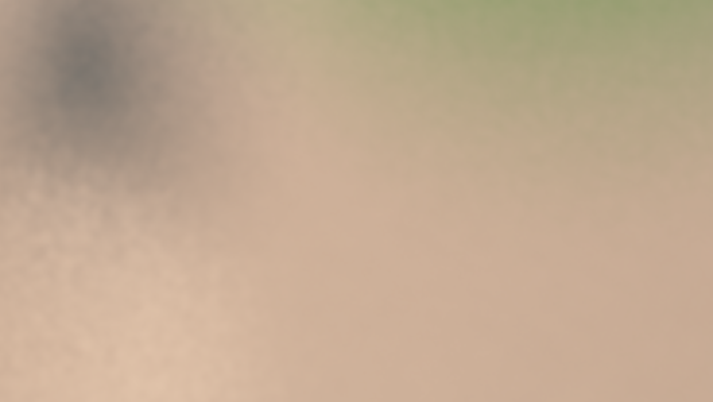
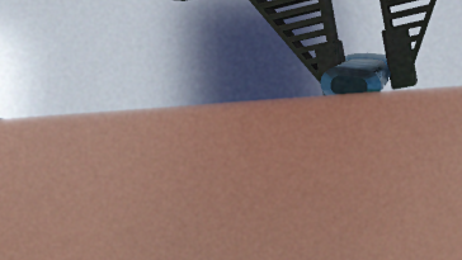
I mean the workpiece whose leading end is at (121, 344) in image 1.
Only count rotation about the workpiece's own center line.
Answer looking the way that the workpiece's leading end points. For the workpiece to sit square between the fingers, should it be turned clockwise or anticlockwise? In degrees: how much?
Clockwise, 19°

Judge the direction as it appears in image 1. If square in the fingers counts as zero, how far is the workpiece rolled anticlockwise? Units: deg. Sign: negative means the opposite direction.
+19

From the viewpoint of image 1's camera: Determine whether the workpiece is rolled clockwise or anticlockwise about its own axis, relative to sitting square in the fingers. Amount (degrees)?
Anticlockwise, 19°
